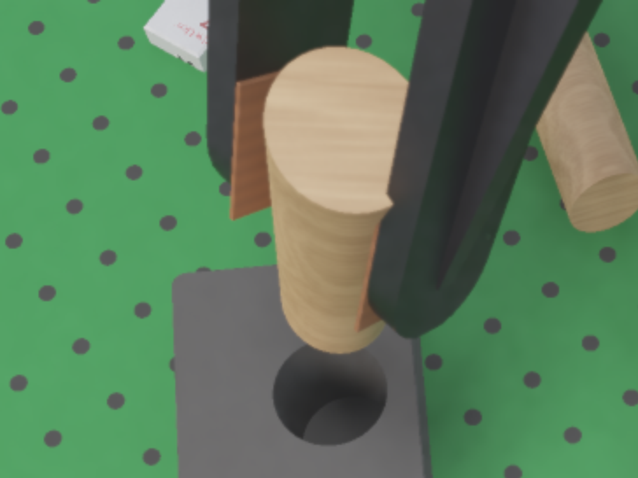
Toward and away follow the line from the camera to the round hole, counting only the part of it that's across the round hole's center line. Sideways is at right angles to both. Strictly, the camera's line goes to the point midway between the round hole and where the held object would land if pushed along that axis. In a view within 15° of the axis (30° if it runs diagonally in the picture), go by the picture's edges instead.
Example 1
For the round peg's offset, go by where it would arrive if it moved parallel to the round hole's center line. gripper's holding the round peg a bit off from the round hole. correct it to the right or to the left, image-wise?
to the left
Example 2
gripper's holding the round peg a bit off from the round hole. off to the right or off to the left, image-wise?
to the right
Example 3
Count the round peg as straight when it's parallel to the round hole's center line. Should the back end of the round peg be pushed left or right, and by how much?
Left, 7°
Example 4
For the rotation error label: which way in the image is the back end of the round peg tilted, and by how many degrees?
Right, 7°
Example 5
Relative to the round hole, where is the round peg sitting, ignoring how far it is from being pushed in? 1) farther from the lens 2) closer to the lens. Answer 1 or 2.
1
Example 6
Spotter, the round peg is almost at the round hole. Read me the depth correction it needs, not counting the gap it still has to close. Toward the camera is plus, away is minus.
+3.3 mm
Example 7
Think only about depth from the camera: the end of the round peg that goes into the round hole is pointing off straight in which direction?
Away from the camera
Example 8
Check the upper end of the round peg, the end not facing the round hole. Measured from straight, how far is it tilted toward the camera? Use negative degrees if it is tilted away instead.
16°
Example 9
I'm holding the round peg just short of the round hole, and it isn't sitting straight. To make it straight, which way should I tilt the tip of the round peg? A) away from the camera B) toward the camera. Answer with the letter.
B
